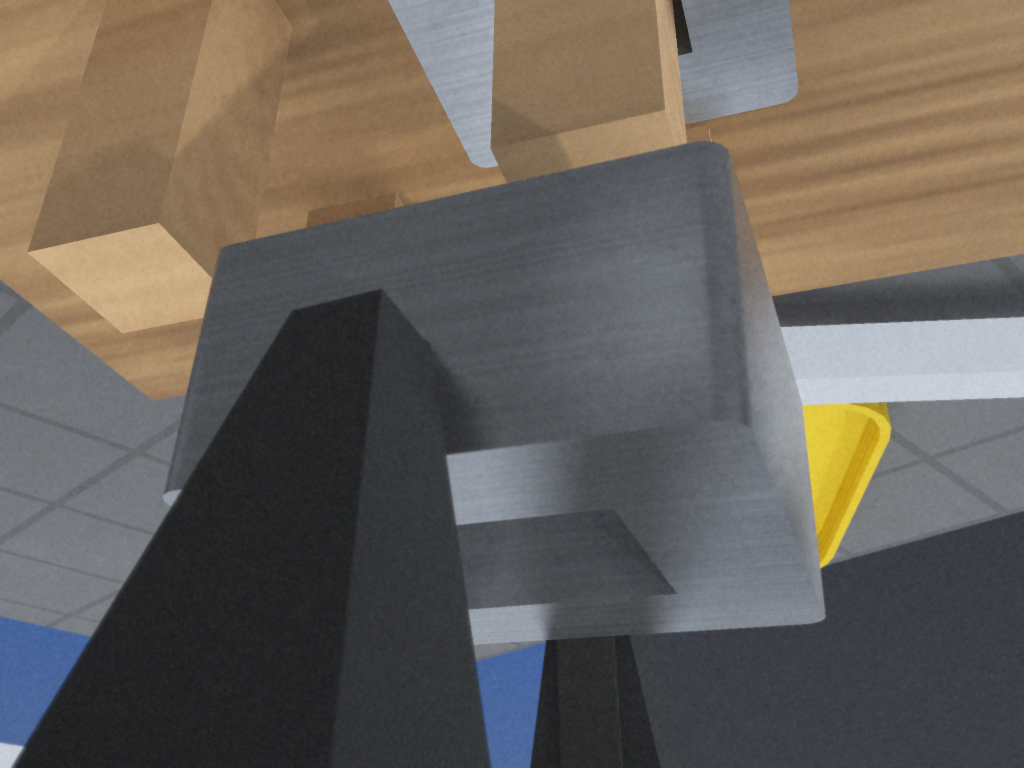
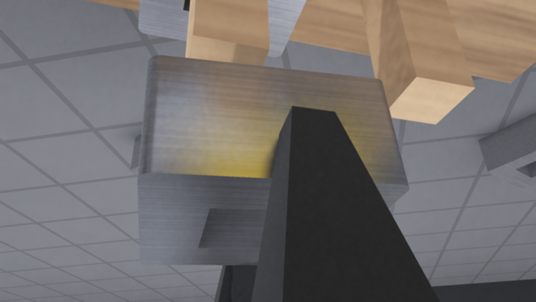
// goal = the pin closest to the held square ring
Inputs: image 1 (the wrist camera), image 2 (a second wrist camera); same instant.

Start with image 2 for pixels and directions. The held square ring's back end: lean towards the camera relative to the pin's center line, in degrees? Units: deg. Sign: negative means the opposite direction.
0

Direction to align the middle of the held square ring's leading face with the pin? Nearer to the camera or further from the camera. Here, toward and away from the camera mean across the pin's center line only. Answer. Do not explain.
nearer

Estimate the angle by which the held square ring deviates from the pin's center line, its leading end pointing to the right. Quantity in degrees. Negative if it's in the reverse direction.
-2

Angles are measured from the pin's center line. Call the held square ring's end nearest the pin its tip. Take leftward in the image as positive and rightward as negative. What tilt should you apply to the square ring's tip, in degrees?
-2°

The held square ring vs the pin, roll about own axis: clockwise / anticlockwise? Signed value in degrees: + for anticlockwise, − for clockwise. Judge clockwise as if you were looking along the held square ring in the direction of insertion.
3

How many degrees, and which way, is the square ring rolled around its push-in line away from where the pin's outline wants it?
3° counterclockwise.

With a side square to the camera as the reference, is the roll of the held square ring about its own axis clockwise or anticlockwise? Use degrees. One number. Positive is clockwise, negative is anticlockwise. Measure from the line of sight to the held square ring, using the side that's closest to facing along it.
13
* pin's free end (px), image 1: (597, 187)
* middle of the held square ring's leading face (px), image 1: (538, 337)
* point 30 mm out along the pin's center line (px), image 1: (609, 484)
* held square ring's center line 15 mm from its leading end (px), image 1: (532, 499)
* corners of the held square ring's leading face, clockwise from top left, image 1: (207, 246), (725, 131), (804, 410), (427, 458)
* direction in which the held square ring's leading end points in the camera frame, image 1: [0.04, -0.87, 0.49]
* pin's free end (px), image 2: (224, 67)
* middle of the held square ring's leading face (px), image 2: (250, 132)
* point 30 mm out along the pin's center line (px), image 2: (220, 197)
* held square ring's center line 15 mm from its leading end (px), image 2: (254, 202)
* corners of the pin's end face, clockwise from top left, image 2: (192, 35), (269, 49), (250, 95), (182, 84)
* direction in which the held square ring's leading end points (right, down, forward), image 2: [-0.07, -0.86, 0.51]
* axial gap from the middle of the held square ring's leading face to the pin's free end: 15.4 mm
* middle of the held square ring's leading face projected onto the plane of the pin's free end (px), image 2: (250, 72)
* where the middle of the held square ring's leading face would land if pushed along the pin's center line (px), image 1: (537, 199)

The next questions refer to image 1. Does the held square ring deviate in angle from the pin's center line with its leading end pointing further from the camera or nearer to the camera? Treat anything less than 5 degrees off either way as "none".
none
